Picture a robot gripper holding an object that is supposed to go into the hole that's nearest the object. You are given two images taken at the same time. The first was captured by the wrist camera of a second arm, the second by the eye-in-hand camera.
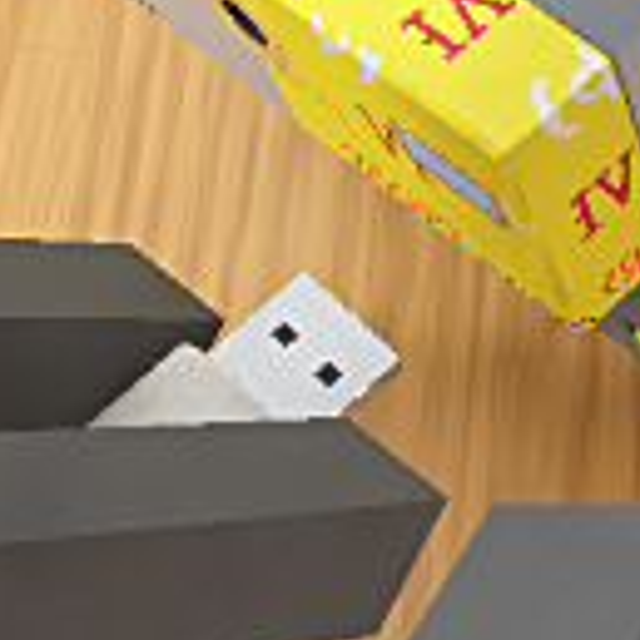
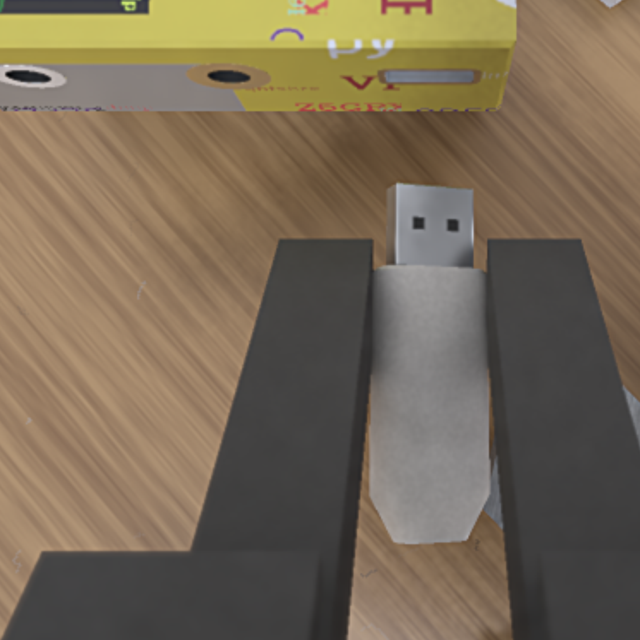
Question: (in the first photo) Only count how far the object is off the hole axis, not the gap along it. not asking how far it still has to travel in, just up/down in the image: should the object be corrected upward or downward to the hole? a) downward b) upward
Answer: b
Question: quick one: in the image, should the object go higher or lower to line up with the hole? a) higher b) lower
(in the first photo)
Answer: a
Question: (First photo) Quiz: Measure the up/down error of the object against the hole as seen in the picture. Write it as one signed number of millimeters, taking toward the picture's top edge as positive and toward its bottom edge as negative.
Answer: -4.3 mm
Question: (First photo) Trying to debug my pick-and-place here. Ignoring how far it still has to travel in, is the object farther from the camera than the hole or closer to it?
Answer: Farther
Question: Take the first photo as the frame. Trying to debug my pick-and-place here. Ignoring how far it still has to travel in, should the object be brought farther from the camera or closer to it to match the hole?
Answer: Closer
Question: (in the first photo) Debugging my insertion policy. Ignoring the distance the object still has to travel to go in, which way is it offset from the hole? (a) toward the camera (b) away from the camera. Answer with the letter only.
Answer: b
